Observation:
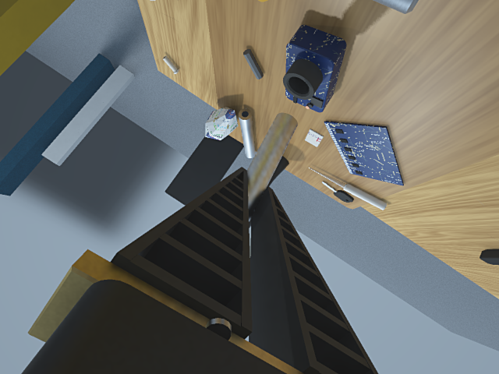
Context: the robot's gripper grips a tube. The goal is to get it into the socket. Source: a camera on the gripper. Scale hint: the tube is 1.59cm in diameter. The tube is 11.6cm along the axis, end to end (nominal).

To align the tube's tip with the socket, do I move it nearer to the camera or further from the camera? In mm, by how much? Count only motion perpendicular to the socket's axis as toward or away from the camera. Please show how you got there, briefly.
Tip at [286, 120], socket at [298, 86]
Gap along the axis ≈ 25.2 mm
Pushed straight in, it lands at [305, 93]
Its miss has a component of 1.2 px further from the camera
Scale that way ≈ 0.86 px/mm
Offset = 1.2 / 0.86 = 1.4 mm
=> nearer, 1.4 mm
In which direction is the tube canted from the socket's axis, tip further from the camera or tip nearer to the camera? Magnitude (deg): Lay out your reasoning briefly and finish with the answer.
If it were straight, the tube would be seen about 62° from end-on
It's seen about 56° from end-on
Its rear end leans 62 - 56 = 6° nearer to the camera, so its tip points further from the camera
=> further, 6 degrees
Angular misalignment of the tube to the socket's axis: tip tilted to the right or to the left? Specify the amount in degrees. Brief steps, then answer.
Tip at [286, 120]
50 mm back along its center line: [254, 182]
If it were straight, that would be at [247, 180]
The difference has a component of 6.8 px to the right
At about 1.58 px/mm, that's 6.8 / 1.58 = 4.3 mm
Its rear end leans asin(4.3 / 50) = 5° that way, so its tip points to the left
=> left, 5 degrees
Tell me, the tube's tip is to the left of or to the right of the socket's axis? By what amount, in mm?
right, 6.5 mm
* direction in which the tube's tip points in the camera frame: [0.44, -0.84, 0.32]
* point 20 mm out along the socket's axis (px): [283, 108]
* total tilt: 8 degrees
